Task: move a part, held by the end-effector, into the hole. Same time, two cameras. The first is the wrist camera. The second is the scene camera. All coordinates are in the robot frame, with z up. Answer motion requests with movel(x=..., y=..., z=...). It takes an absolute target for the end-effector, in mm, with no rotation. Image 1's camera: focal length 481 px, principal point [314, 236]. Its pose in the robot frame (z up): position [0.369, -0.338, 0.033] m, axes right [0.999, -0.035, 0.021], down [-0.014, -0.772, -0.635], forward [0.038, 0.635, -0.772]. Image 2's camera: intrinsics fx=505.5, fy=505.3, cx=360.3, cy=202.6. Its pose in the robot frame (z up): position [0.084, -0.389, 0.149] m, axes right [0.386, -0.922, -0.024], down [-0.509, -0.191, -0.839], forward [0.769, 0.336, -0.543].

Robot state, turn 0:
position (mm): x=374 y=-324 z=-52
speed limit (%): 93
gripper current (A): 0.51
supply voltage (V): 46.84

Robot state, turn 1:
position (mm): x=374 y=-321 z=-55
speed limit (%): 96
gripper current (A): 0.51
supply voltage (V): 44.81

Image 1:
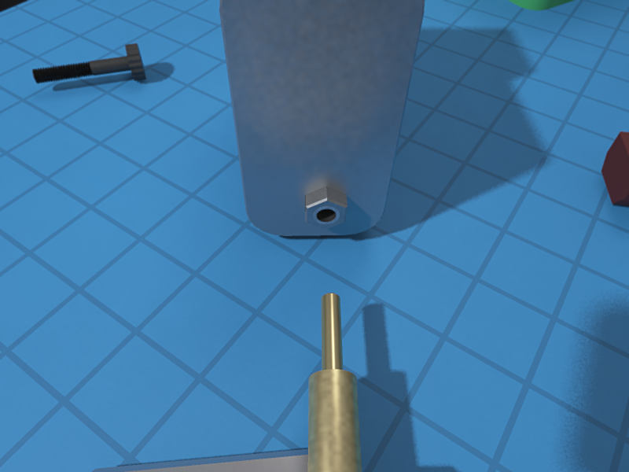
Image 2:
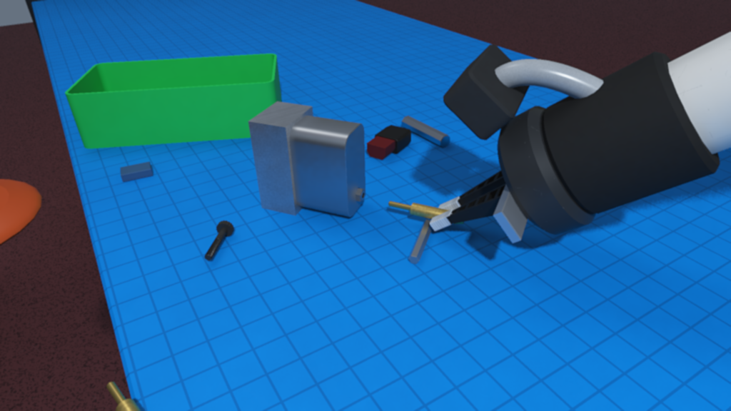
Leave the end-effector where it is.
movel(x=374, y=-321, z=-55)

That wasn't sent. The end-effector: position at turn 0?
x=374 y=-324 z=-52

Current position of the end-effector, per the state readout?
x=374 y=-321 z=-55
